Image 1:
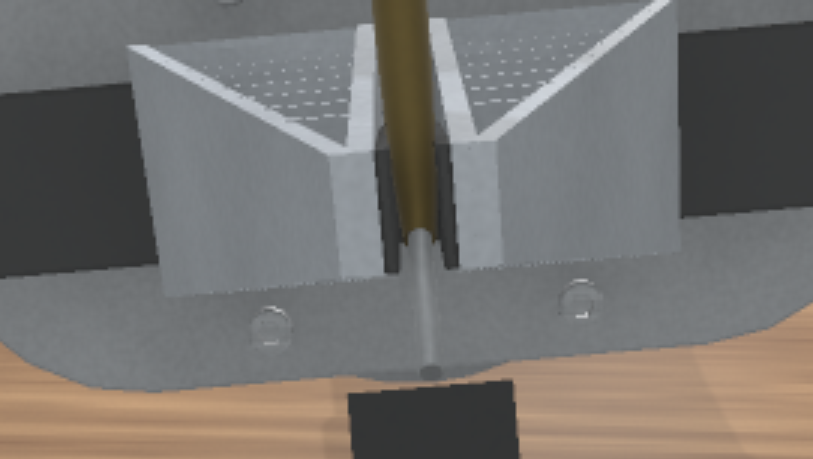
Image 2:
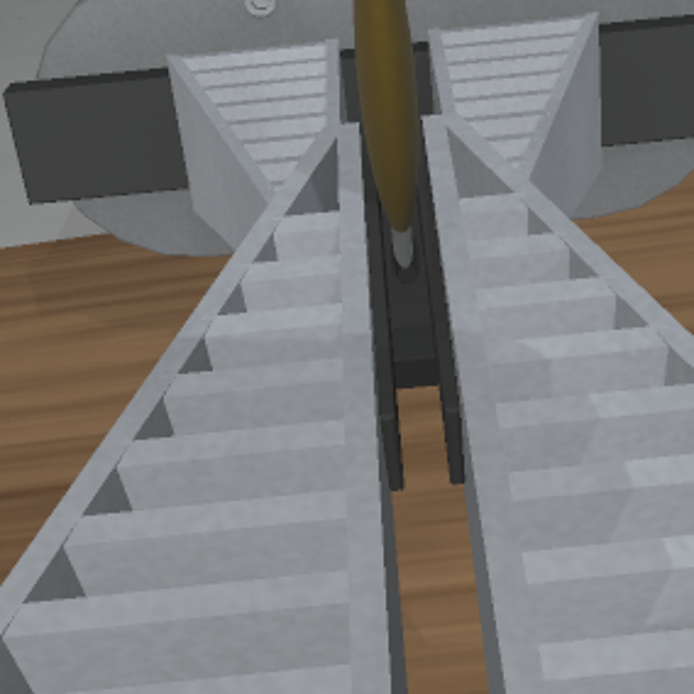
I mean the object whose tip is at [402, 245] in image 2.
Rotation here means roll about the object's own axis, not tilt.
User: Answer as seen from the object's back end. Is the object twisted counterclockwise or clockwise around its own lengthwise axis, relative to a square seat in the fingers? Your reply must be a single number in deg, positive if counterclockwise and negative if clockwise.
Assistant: 0

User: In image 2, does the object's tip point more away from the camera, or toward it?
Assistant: Away

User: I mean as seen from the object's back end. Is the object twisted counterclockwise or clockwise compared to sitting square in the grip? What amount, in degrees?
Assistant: 0 deg
